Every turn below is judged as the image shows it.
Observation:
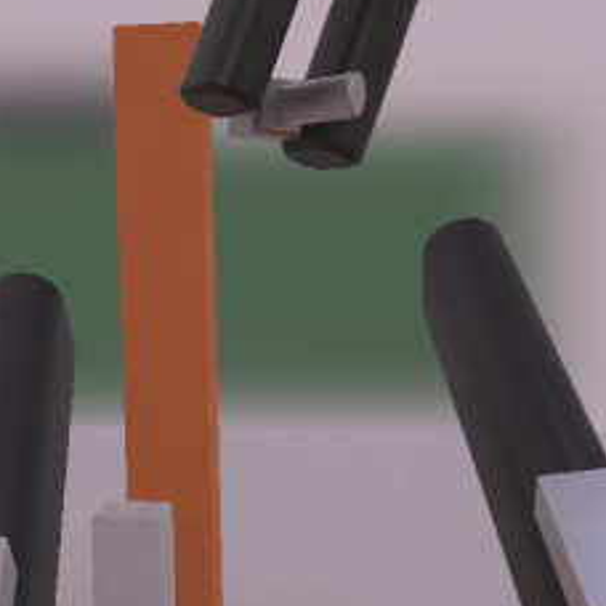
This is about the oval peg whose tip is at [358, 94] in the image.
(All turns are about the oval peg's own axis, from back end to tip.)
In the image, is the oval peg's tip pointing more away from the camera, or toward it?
Toward

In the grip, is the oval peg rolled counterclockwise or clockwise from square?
Counterclockwise

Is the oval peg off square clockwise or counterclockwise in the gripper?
Counterclockwise
